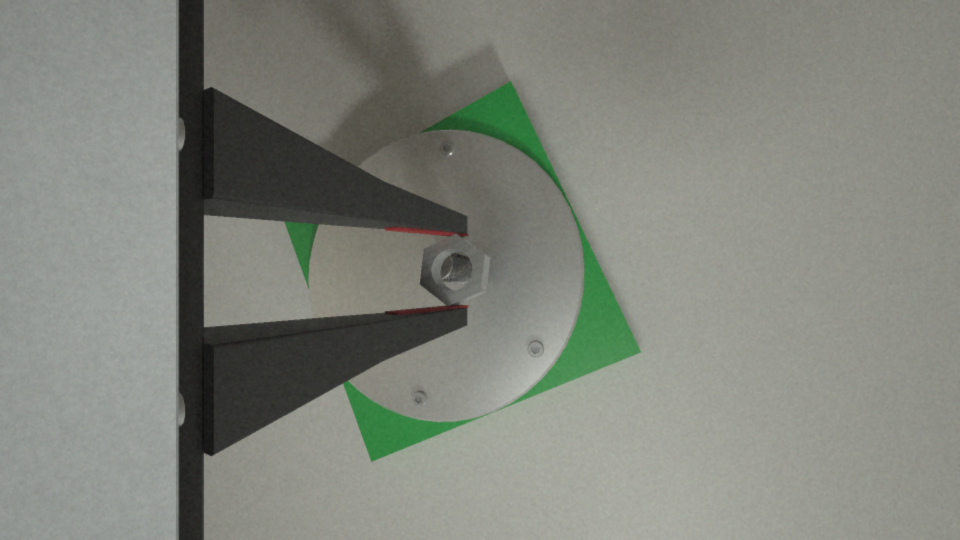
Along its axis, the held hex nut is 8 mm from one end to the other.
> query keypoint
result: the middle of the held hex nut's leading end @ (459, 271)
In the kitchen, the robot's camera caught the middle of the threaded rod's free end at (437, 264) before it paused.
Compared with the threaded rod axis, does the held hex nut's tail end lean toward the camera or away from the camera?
toward
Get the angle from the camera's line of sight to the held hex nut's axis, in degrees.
13.7
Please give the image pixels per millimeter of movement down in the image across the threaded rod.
3.4
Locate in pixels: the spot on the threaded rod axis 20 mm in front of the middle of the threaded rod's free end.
(409, 258)
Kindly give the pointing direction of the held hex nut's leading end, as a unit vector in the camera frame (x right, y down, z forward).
[0.19, 0.06, 0.98]
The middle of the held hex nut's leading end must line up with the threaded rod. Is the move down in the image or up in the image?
up
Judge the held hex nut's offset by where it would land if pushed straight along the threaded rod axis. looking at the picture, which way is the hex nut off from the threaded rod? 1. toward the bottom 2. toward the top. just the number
1
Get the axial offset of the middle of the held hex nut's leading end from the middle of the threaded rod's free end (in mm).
10.8
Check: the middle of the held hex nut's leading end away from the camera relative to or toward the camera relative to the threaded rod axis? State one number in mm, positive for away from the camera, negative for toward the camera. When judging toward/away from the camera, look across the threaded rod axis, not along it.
-11.0
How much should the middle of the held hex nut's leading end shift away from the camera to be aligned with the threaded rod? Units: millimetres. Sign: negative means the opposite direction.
11.0
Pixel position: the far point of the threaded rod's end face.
(422, 261)
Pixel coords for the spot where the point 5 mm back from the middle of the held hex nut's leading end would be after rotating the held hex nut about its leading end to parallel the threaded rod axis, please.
(453, 270)
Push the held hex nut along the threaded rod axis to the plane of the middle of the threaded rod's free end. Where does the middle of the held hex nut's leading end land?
(471, 274)
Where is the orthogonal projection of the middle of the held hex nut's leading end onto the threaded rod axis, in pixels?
(423, 261)
